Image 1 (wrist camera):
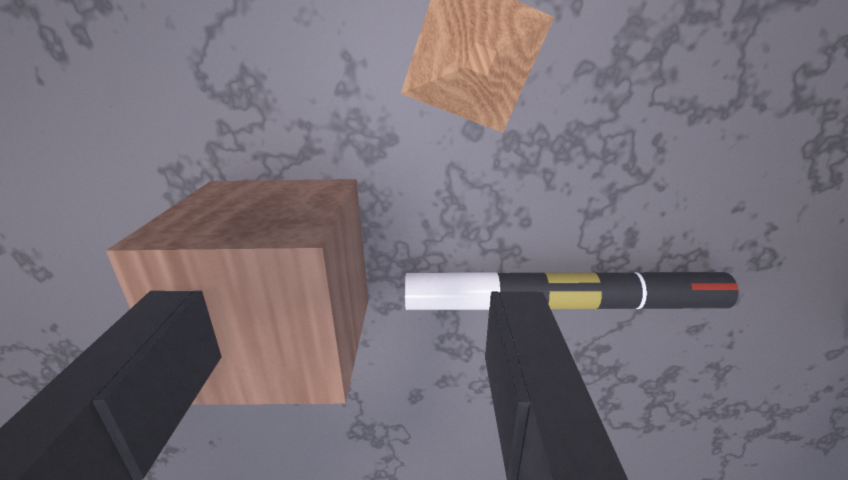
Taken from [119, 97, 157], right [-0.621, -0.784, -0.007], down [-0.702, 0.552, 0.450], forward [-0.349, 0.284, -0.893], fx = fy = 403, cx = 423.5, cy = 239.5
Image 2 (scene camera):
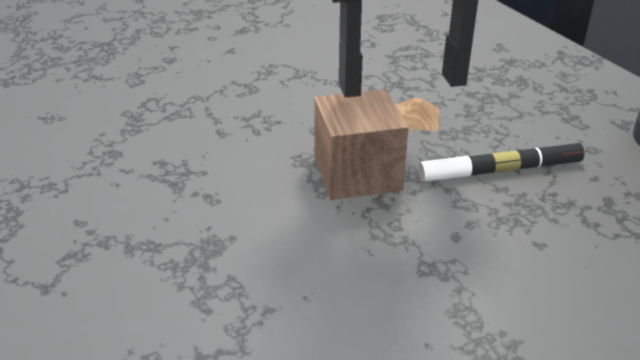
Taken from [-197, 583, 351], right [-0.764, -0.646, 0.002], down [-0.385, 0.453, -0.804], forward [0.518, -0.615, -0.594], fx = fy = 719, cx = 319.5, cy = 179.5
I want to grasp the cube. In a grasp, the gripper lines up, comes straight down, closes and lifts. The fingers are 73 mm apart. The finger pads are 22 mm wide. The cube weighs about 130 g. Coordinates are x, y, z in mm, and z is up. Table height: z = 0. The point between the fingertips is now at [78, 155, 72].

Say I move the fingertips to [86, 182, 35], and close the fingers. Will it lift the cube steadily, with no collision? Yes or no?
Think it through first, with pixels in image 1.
Open fingertips: [196, 282] and [398, 282]
Their height above the table: 35 mm
Way in: a finger hits the cube at [150, 352].
Answer: No
